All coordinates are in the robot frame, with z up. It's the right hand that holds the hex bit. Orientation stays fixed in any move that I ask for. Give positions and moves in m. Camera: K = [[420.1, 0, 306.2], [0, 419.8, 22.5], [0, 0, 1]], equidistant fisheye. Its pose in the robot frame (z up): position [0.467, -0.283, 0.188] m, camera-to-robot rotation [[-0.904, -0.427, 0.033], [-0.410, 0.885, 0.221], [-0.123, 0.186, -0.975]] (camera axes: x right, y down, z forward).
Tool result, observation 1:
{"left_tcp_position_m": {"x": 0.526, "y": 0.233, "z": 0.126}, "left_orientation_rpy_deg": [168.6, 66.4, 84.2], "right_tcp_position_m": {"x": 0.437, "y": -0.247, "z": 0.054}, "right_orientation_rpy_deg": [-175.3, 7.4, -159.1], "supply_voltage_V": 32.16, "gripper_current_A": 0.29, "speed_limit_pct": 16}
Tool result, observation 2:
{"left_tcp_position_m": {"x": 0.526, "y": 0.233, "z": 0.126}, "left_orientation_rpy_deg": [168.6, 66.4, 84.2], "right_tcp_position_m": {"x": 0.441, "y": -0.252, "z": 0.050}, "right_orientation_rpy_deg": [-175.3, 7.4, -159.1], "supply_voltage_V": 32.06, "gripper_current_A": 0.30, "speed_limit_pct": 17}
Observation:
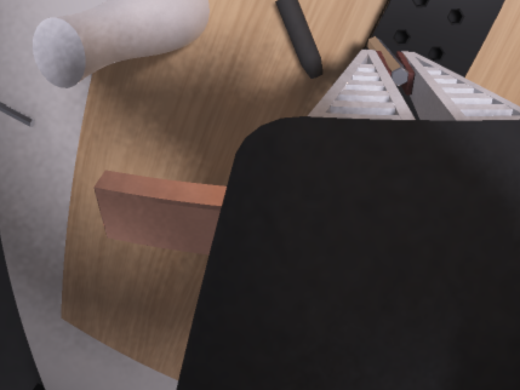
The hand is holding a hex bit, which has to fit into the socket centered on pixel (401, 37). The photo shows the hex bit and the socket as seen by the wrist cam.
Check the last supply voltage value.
32.06 V
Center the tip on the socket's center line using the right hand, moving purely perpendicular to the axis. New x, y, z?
{"x": 0.430, "y": -0.257, "z": 0.050}
